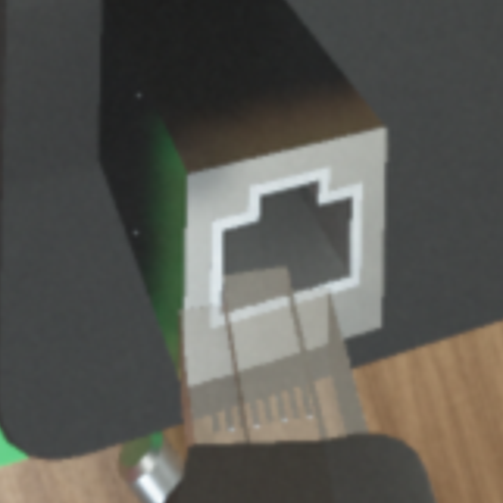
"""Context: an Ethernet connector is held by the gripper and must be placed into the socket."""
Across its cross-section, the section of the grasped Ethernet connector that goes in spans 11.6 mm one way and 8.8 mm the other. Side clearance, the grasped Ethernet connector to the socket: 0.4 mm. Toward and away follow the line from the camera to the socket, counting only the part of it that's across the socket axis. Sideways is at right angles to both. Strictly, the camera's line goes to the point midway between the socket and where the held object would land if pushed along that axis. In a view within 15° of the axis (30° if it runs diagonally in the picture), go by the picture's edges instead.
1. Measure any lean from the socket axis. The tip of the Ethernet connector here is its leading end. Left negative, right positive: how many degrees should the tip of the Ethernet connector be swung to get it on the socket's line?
-11°
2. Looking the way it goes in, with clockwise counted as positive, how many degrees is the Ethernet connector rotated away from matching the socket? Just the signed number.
-2
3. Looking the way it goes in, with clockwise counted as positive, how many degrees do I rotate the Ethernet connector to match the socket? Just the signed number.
+2
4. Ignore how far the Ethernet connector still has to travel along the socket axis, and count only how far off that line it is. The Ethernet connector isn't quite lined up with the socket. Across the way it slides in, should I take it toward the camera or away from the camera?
away
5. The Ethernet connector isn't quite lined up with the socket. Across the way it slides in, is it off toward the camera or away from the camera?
toward
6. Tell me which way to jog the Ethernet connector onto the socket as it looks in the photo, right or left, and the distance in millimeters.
Right, 5.2 millimeters
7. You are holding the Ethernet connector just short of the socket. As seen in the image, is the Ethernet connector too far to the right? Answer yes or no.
No
